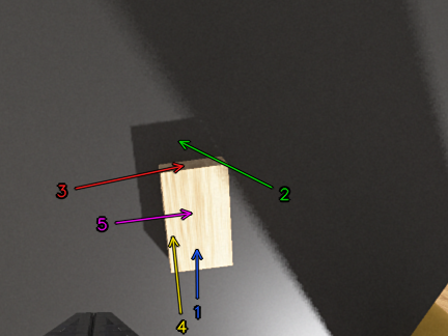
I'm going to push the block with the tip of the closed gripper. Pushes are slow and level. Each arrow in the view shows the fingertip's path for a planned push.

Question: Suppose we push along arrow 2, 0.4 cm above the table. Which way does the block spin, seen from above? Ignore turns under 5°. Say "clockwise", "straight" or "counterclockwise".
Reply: counterclockwise
